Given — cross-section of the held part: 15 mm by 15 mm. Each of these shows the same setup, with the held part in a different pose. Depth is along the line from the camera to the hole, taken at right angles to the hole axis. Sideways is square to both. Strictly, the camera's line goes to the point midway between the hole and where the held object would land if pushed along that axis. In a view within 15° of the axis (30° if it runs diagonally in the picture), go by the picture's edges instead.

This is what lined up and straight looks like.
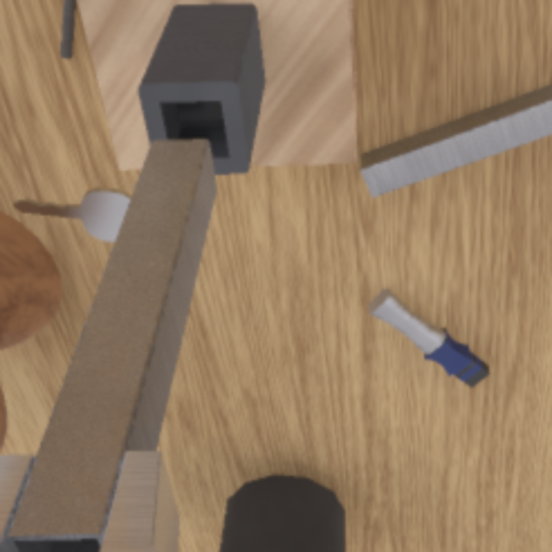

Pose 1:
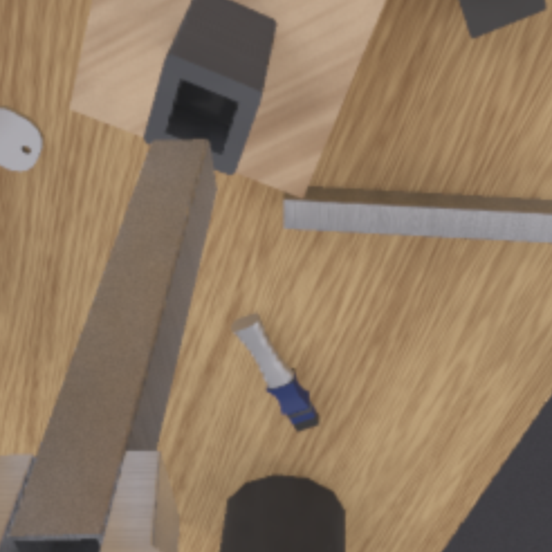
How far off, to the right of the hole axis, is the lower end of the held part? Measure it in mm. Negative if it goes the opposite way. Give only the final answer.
-0.3
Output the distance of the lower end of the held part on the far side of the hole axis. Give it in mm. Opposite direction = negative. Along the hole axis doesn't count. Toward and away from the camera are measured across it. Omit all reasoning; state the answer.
4.0
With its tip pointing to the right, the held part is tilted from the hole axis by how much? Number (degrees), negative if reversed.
-1
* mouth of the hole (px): (201, 118)
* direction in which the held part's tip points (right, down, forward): [-0.02, -0.69, 0.72]

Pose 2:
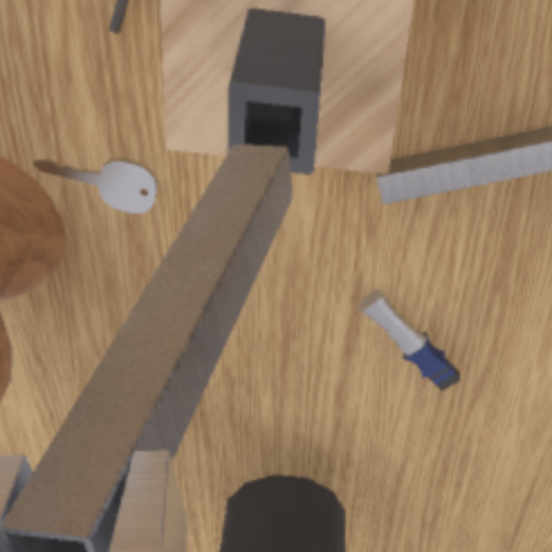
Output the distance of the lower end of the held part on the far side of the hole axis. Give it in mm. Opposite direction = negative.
-9.7
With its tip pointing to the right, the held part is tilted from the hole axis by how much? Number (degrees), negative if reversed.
10
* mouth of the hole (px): (272, 130)
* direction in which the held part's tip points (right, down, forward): [0.15, -0.68, 0.72]

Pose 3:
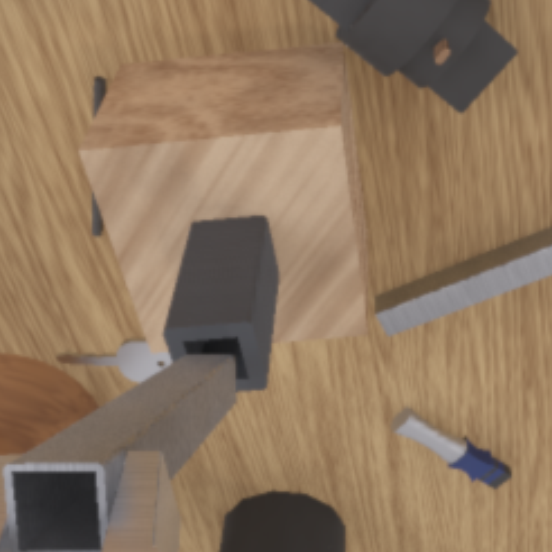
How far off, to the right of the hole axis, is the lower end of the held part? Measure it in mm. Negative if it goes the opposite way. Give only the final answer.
-0.8
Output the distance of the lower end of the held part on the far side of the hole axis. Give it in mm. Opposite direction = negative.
-1.9
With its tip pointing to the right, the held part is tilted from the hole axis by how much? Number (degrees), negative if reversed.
8
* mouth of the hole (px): (216, 360)
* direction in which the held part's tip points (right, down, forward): [-0.02, -0.20, 0.98]

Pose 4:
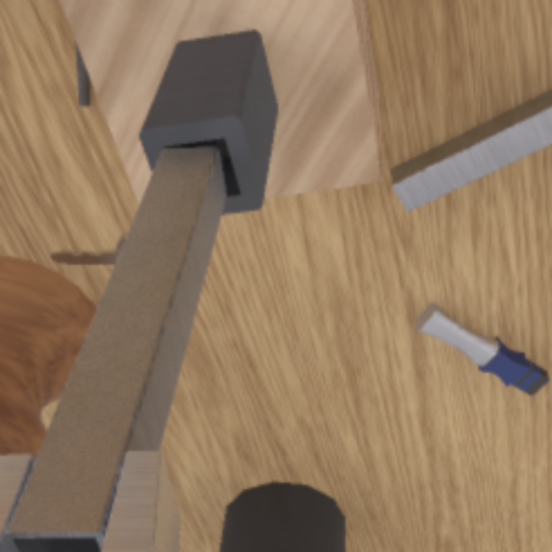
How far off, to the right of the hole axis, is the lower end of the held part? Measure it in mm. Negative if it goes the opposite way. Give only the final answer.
-1.8
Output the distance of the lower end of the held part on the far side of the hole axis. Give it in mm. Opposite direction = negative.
0.0
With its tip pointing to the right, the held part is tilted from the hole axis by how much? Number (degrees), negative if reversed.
1
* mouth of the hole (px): (202, 171)
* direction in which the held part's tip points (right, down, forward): [0.00, -0.68, 0.73]

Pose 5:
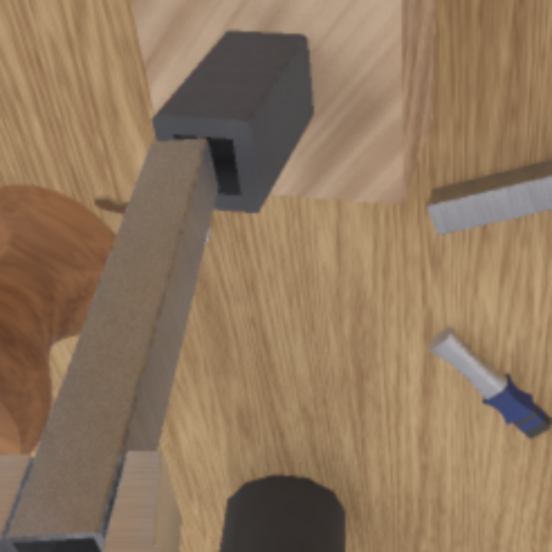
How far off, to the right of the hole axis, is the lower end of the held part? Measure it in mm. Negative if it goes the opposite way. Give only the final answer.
-4.5
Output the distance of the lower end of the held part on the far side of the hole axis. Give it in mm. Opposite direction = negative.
-1.5
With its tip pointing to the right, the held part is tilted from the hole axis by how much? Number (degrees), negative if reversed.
-9
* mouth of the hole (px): (207, 165)
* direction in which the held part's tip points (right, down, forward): [-0.02, -0.69, 0.72]

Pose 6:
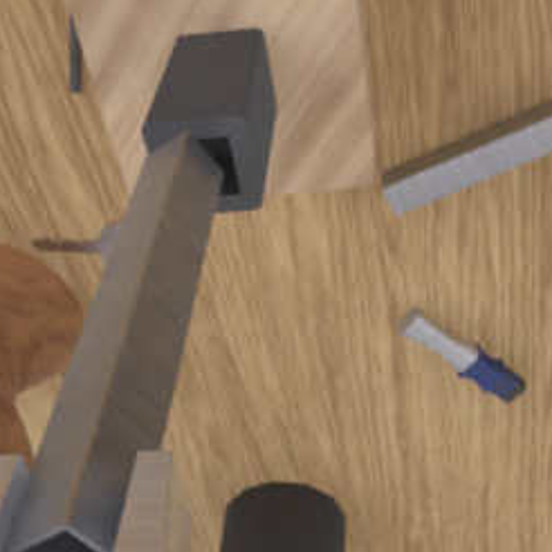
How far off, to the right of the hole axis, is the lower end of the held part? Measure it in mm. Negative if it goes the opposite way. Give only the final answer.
-4.8
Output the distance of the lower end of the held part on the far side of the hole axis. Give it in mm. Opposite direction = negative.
-0.1
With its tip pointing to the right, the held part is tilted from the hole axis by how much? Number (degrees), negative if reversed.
0
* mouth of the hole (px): (203, 168)
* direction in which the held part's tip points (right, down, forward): [-0.02, -0.69, 0.72]

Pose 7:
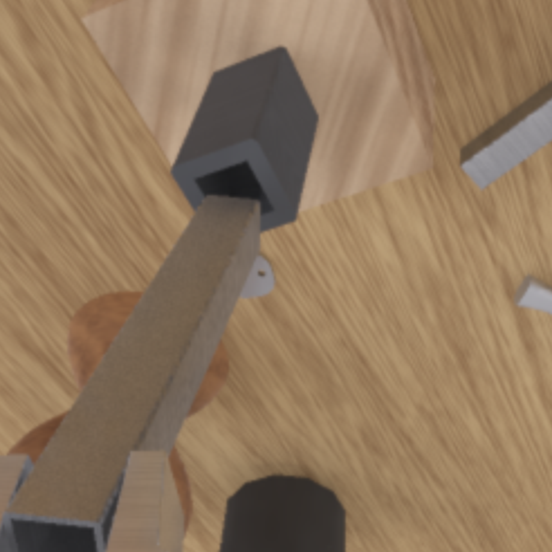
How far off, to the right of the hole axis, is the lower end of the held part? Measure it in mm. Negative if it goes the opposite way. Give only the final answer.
1.9
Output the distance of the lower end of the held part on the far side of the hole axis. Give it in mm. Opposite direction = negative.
1.8
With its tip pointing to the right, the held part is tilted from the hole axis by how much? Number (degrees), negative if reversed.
5
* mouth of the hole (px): (234, 195)
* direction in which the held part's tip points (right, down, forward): [0.07, -0.58, 0.81]
